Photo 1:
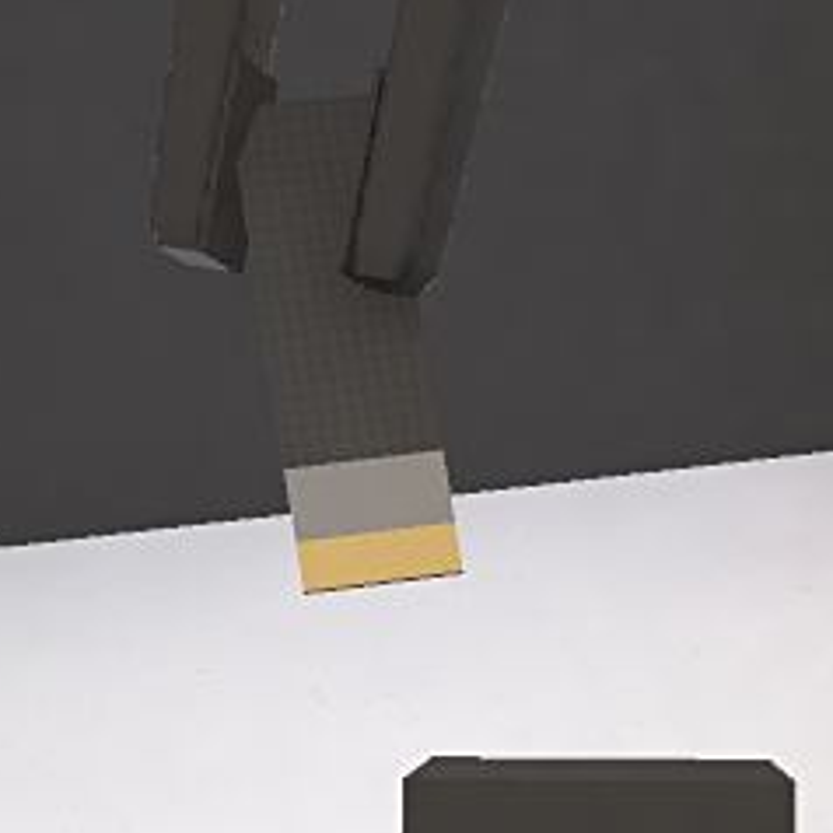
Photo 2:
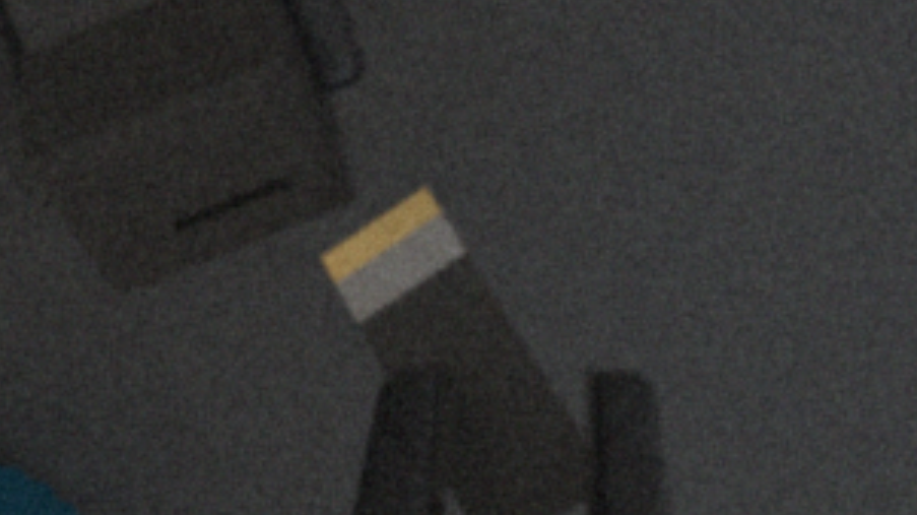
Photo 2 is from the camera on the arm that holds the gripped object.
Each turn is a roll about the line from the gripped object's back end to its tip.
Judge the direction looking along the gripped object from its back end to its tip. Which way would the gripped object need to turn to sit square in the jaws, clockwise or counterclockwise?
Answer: clockwise
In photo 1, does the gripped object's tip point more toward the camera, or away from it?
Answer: toward
